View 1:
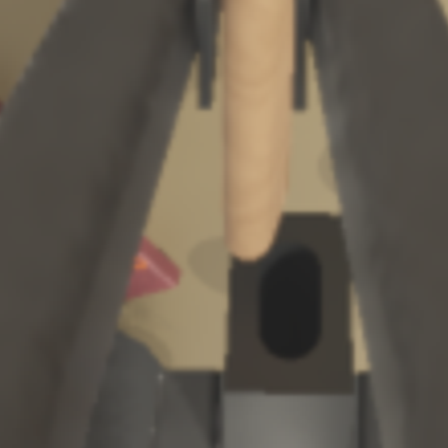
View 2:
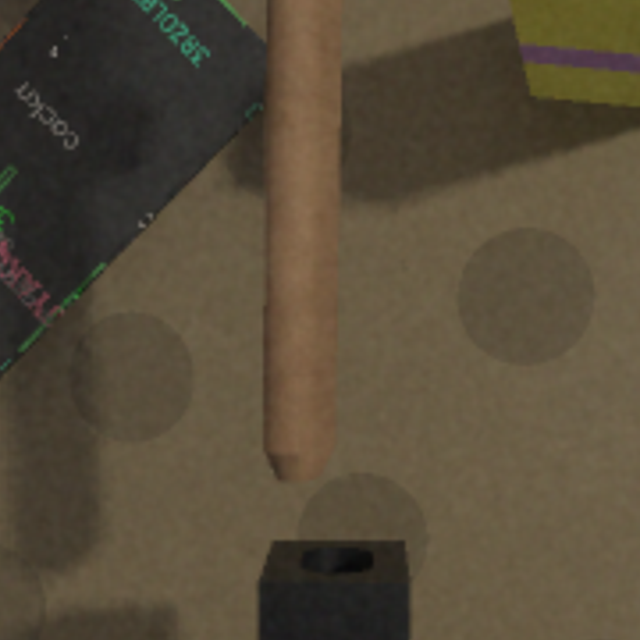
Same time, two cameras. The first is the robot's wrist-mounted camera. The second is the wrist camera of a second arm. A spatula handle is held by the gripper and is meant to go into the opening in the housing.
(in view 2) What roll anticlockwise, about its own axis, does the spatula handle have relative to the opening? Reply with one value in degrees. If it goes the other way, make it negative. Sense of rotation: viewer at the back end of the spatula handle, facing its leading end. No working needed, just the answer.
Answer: -16
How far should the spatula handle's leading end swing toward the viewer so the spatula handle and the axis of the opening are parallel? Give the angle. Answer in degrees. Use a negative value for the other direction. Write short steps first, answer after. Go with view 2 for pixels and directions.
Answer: If it were straight, the spatula handle would be seen about 82° from end-on
It's seen about 82° from end-on
Its back end leans 82 - 82 = 0°
So: 0
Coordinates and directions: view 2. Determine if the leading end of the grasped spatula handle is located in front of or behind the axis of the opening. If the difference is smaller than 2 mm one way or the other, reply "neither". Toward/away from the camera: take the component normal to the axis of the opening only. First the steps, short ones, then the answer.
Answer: View 2: leading end at (299, 477), opening at (336, 559)
View 1: leading end at (256, 223), opening at (290, 299)
Let g be the gap along the axis, d the offset away from view 2's camera, and s the offset to the right in view 2
s ≈ -4.8 mm
In view 2 it looks 10.5 mm out along the axis: 0.98 g + 0.21 d = 10.5
In view 1 it looks 9.5 mm out along the axis: 0.41 g + 0.91 d + 0.04 s = 9.5
Solving: g = 9.3 mm, d = 6.4 mm
So: behind
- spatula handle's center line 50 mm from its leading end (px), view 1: (259, 17)
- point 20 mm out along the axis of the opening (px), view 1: (292, 230)
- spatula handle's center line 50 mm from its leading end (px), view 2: (304, 77)
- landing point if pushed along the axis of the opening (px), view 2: (299, 549)
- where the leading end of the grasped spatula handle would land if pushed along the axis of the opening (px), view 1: (256, 255)
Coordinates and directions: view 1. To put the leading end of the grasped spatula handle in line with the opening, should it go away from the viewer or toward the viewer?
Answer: toward
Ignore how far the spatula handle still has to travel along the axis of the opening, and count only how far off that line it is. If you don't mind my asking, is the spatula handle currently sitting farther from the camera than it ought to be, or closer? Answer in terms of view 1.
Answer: farther
